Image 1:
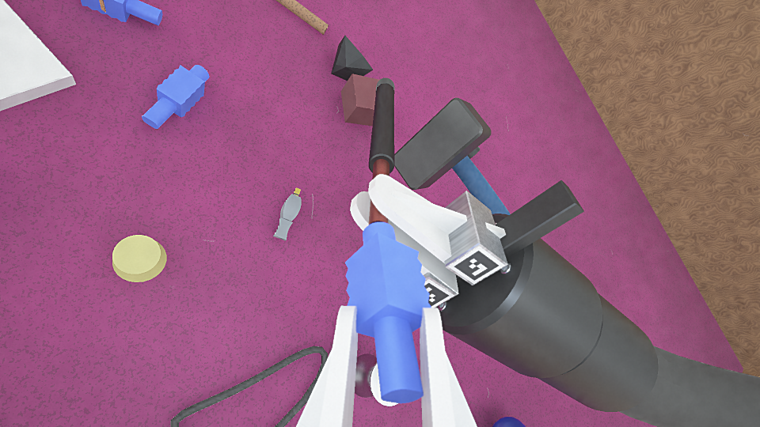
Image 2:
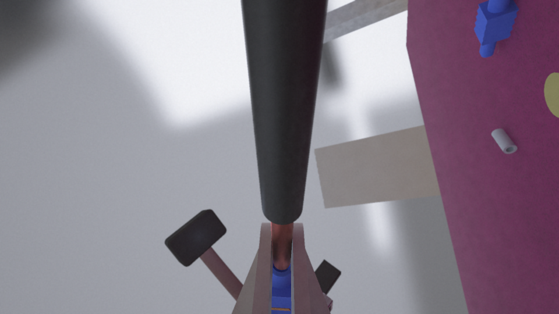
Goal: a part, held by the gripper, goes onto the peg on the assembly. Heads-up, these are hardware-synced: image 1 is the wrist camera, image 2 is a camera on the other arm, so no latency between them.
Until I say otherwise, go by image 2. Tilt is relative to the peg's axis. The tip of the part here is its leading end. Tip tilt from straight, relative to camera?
9° away from the camera.
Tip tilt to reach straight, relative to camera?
9° toward the camera.
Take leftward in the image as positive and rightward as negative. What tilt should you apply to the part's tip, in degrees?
2°
